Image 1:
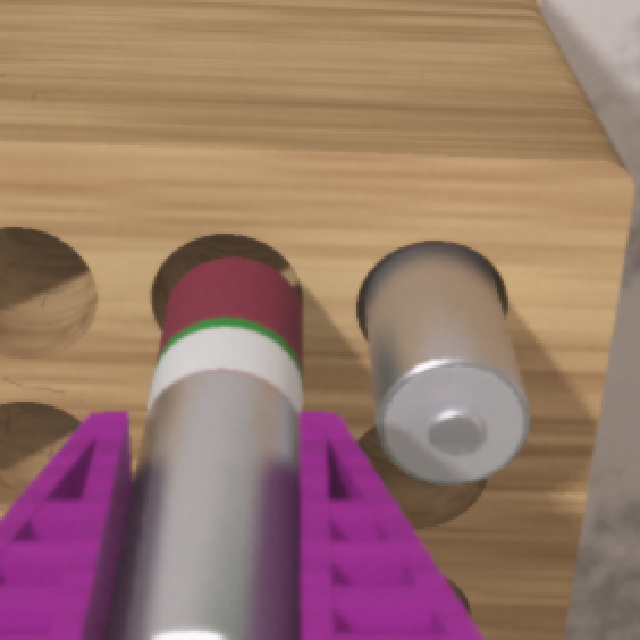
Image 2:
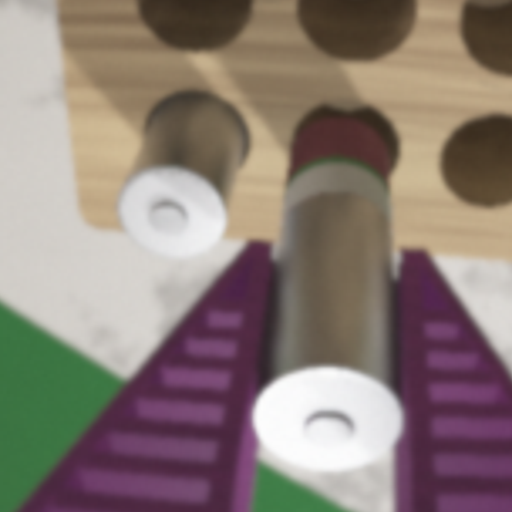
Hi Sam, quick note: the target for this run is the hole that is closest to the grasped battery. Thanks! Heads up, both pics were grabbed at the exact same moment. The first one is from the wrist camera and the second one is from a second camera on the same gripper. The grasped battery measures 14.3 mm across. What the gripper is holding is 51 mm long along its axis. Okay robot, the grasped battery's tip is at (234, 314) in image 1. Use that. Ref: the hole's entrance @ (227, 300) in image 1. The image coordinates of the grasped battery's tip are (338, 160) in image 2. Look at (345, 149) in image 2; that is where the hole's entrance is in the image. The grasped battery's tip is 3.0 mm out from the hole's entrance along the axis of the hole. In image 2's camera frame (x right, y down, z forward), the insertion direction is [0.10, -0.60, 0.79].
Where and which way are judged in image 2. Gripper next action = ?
Shift the grasped battery 0.10 cm right. Then slide it straight in.
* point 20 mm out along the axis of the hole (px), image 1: (216, 416)
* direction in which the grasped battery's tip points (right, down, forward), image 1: [0.01, -0.39, 0.92]
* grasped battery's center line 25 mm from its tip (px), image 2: (335, 265)
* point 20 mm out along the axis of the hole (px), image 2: (342, 227)
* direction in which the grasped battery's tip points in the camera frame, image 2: [0.09, -0.60, 0.79]
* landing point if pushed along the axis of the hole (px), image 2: (338, 150)
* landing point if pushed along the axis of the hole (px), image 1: (236, 299)
